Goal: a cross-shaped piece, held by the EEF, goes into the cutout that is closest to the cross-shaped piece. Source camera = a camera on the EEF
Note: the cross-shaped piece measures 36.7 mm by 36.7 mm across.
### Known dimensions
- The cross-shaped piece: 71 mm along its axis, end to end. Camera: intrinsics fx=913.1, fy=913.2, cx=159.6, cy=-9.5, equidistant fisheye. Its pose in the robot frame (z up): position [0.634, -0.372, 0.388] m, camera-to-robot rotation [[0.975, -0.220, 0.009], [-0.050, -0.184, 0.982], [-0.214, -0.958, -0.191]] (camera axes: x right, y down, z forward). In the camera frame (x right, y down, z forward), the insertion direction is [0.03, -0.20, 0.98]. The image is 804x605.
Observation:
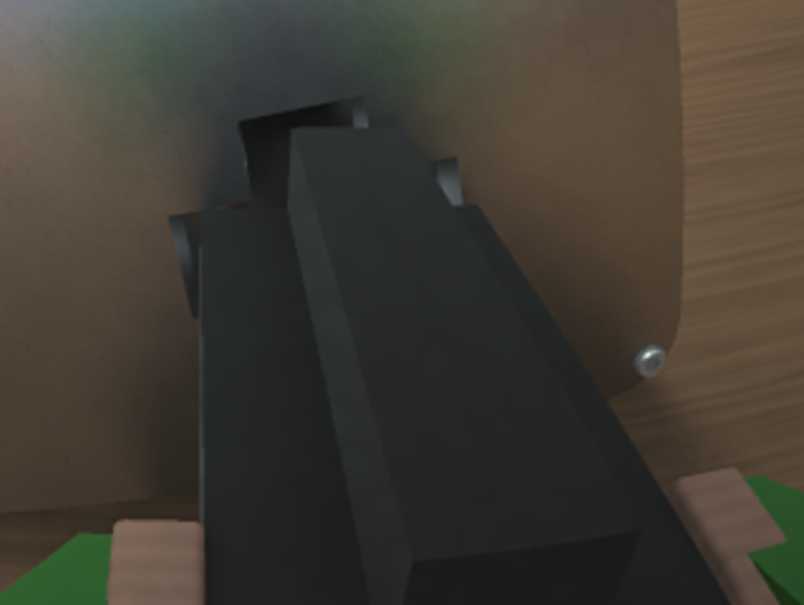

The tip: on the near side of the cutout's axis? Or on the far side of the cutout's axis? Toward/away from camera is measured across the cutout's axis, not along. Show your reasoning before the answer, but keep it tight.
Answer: Tip at [338, 257], cutout at [323, 241]
Gap along the axis ≈ 1.7 mm
Pushed straight in, it lands at [336, 251]
Its miss has a component of 12.6 px to the far side
Scale that way ≈ 6.47 px/mm
Offset = 12.6 / 6.47 = 1.9 mm
=> Far side
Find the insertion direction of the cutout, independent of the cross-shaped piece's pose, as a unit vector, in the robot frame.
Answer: [0.09, 1.00, 0.00]
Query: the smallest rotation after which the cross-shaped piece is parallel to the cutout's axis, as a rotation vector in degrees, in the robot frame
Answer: [0, 0, 0]
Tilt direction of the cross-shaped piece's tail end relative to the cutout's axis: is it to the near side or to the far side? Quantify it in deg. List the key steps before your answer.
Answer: Tip at [338, 257]
50 mm back along its center line: [417, 523]
If it were straight, that would be at [417, 523]
The difference has a component of 0.0 px to the near side
At about 7.49 px/mm, that's 0.0 / 7.49 = 0.0 mm
Its tail end leans asin(0.0 / 50) = 0° that way
=> 0°
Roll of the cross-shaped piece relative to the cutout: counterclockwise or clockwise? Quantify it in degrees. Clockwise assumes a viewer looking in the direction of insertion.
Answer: Clockwise, 12°
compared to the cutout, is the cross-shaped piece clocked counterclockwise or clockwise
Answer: clockwise
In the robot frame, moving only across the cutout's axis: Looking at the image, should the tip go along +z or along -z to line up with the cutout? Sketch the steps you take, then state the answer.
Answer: Move right ≈ -1.4 mm, along [0.99, -0.09, 0.10]
Move to the far side ≈ -1.9 mm, along [0.10, -0.01, -0.99]
z: -1.4 × 0.1 + -1.9 × -0.99 = 1.7 mm
=> +z
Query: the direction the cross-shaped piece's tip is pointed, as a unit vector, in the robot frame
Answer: [0.09, 1.00, 0.00]
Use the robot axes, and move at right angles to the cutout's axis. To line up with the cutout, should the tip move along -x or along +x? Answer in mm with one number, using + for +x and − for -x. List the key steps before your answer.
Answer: Move right ≈ -1.4 mm, along [0.99, -0.09, 0.10]
Move to the far side ≈ -1.9 mm, along [0.10, -0.01, -0.99]
x: -1.4 × 0.99 + -1.9 × 0.1 = -1.6 mm
=> -1.6
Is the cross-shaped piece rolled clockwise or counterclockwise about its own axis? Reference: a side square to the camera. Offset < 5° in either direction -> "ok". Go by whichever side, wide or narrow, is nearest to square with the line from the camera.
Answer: Clockwise
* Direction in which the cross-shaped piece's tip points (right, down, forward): [0.03, -0.20, 0.98]
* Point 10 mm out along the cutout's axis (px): [333, 278]
